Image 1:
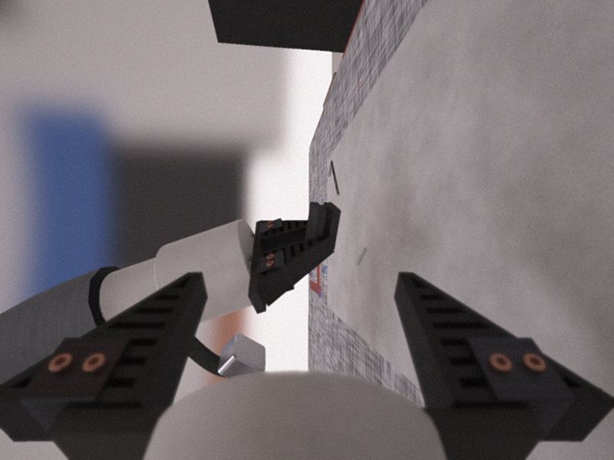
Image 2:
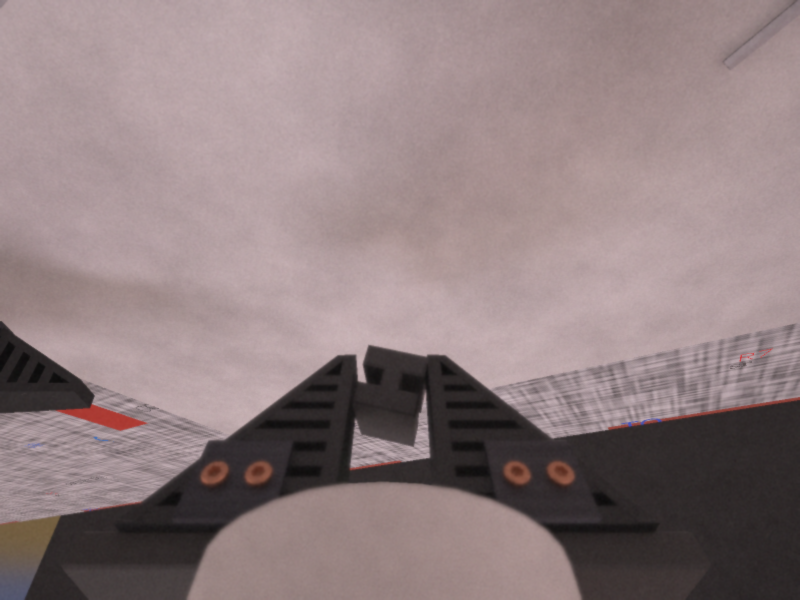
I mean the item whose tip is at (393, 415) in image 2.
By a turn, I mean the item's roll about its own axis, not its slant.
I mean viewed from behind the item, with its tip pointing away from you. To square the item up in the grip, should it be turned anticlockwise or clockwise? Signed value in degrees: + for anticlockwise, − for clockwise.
13
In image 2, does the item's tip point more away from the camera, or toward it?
away
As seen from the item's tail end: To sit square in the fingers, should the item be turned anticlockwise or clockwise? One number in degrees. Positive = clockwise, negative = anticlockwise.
-13
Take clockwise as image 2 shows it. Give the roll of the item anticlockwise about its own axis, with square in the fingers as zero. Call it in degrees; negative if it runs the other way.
-13
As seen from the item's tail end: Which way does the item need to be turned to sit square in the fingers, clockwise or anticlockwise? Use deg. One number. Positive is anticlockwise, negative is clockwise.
13
